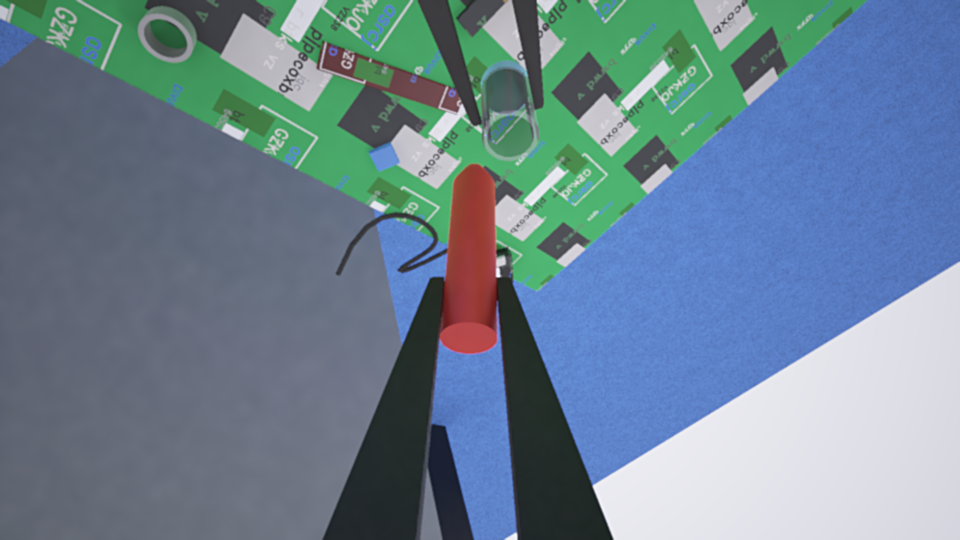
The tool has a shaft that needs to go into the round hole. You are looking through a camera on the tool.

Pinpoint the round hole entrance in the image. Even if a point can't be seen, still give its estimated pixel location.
(510, 137)
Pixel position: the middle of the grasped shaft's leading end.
(474, 171)
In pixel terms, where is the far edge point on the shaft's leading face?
(475, 179)
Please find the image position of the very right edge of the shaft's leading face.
(484, 171)
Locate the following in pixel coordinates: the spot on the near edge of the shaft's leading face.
(473, 163)
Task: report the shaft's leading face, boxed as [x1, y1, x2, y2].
[464, 163, 484, 179]
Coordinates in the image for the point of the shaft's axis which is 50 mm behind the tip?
(471, 262)
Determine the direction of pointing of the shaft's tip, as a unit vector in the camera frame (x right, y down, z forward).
[0.01, -0.75, 0.67]
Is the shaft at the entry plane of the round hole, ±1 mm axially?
No
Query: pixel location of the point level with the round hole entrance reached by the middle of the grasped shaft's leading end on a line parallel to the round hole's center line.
(474, 143)
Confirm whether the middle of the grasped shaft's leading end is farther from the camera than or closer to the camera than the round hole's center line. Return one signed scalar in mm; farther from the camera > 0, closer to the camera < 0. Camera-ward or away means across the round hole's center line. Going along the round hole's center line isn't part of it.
+1.8
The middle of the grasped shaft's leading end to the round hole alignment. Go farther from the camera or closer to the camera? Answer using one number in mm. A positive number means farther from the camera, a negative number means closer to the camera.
-1.8
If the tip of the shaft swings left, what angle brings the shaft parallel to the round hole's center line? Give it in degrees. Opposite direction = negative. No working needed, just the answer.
+1
